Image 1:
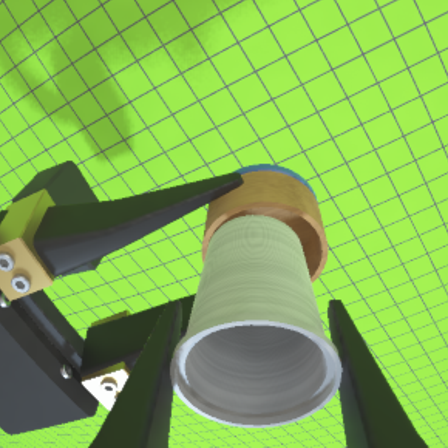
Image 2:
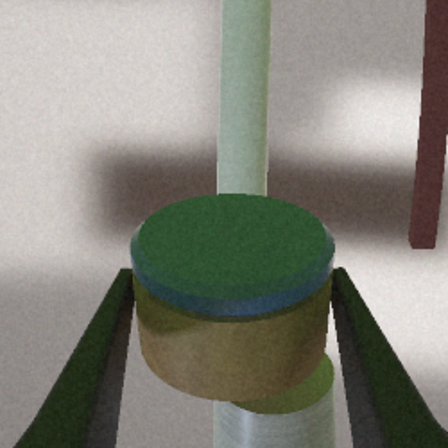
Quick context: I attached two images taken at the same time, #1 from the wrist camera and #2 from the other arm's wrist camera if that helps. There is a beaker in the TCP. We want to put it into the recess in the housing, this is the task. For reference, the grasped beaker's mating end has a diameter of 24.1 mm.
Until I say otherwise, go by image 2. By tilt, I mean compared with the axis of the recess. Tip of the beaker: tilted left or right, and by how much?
Left by 3°
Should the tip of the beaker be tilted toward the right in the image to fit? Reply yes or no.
yes
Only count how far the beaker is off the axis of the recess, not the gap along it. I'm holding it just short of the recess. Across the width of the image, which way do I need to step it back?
To the left.
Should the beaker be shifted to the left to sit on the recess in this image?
Yes
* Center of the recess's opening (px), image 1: x=265, y=255
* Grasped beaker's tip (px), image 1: x=255, y=255
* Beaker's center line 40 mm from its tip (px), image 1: x=255, y=372
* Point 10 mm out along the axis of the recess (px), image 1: x=265, y=277
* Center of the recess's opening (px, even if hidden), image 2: x=233, y=337
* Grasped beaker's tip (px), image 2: x=274, y=372
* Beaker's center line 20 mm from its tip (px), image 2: x=276, y=431
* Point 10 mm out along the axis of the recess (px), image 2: x=233, y=373
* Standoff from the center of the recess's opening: 10.4 mm
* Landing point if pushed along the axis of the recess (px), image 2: x=276, y=335
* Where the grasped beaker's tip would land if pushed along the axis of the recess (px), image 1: x=254, y=232
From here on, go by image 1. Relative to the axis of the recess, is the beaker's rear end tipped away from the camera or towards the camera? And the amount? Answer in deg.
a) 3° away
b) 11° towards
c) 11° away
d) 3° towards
d
